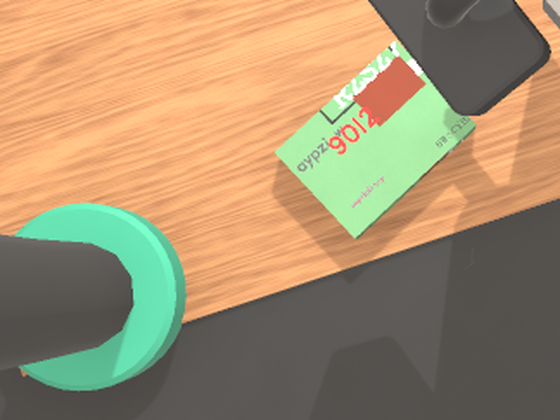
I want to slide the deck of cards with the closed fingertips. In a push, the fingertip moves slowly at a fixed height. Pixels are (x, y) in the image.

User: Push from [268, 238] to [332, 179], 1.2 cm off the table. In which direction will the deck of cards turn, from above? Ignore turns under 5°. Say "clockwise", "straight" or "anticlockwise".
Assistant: straight
